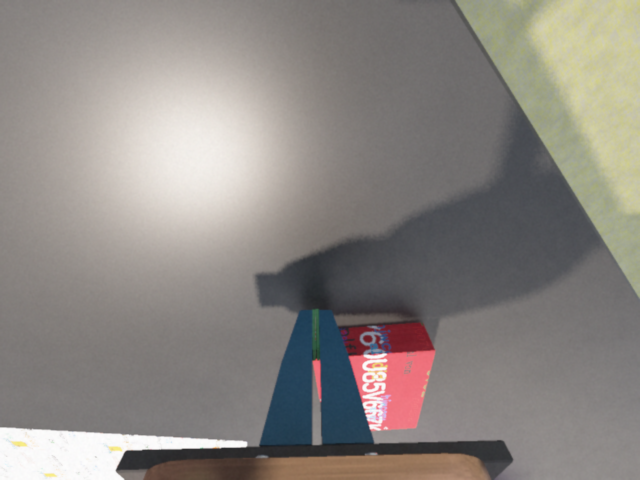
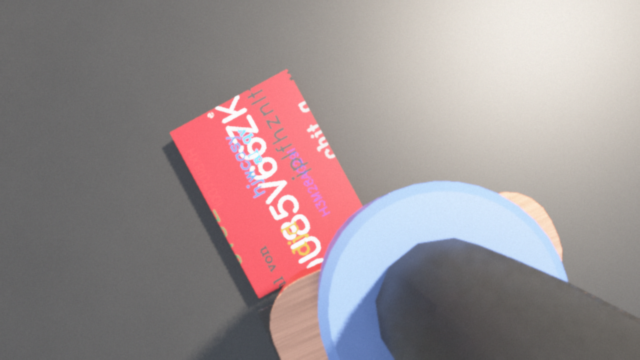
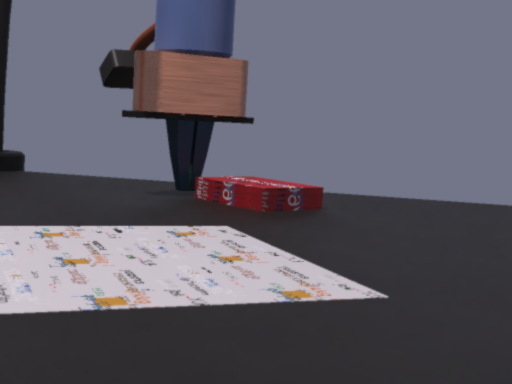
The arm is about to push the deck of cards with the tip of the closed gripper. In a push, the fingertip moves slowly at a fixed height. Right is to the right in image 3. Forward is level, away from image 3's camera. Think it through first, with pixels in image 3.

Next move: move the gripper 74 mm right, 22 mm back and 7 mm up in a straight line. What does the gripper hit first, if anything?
Path of the gripper's tip: [186, 190] to [265, 189]
Height above the table: 4 mm to 12 mm
After 16 mm, a finger hits the deck of cards at [217, 176].
Answer: The deck of cards
